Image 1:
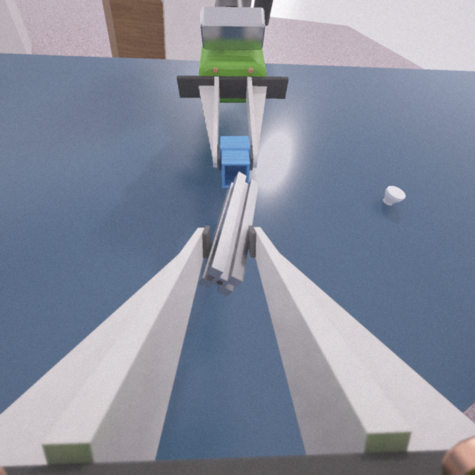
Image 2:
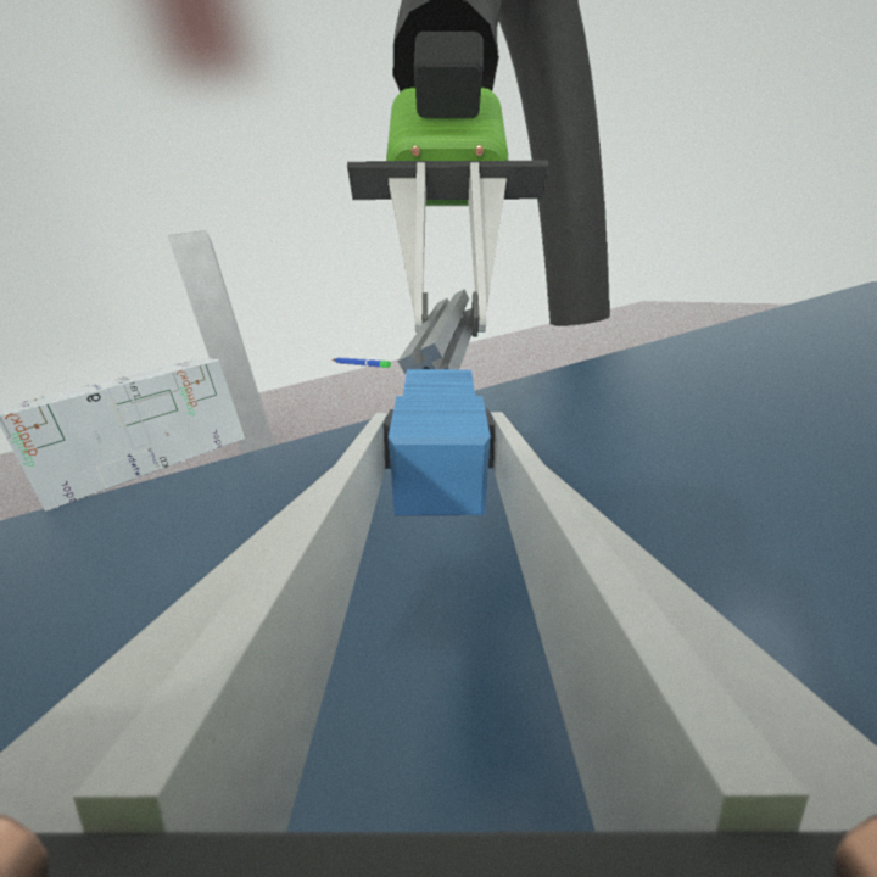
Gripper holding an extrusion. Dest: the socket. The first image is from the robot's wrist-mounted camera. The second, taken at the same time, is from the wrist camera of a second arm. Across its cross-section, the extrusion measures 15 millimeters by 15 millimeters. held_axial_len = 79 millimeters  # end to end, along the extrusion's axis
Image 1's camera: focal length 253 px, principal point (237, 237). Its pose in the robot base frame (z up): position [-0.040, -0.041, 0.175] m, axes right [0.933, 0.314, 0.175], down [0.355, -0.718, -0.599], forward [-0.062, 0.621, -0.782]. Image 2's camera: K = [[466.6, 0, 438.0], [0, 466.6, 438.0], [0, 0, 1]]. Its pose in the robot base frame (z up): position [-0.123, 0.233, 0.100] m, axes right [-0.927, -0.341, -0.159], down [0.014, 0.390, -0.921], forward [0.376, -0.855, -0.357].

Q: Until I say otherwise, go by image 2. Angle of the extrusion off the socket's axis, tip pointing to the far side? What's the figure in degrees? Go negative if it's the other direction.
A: 1
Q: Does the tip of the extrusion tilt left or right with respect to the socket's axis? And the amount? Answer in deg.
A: Left, 10 deg
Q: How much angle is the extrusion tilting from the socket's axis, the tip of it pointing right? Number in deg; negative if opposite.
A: -10
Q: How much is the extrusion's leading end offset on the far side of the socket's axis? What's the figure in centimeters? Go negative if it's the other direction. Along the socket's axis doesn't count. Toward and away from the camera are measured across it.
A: -0.2
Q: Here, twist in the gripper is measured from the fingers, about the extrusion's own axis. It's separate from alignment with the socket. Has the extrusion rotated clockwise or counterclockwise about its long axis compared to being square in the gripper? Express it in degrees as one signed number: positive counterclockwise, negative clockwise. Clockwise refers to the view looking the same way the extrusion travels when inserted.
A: -29
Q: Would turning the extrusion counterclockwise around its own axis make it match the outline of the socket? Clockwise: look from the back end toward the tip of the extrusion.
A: Yes
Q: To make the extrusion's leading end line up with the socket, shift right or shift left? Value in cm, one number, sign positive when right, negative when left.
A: 0.5
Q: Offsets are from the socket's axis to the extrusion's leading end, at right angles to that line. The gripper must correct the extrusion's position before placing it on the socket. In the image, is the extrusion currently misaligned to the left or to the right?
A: To the left
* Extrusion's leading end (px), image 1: (243, 185)
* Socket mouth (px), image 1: (235, 176)
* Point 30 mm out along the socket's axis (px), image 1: (236, 201)
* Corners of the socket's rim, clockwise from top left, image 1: (224, 166), (247, 166), (246, 186), (224, 186)
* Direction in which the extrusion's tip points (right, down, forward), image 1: [0.14, -0.68, 0.72]
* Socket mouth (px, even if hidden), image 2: (439, 398)
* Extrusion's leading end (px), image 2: (426, 371)
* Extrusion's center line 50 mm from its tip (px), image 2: (448, 327)
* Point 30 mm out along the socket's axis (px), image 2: (439, 363)
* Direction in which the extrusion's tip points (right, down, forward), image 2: [-0.17, 0.50, -0.85]
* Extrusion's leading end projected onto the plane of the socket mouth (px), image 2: (425, 391)
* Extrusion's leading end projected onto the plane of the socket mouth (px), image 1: (242, 173)
